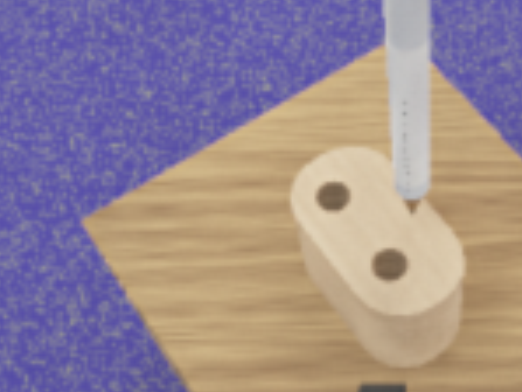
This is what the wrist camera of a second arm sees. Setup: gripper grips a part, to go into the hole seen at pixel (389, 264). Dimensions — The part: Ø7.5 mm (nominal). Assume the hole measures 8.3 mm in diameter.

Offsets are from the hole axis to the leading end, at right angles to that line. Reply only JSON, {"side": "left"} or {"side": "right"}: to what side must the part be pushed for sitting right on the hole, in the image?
{"side": "left"}
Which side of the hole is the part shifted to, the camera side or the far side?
The far side, 11.6 mm.
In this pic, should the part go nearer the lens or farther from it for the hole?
Nearer
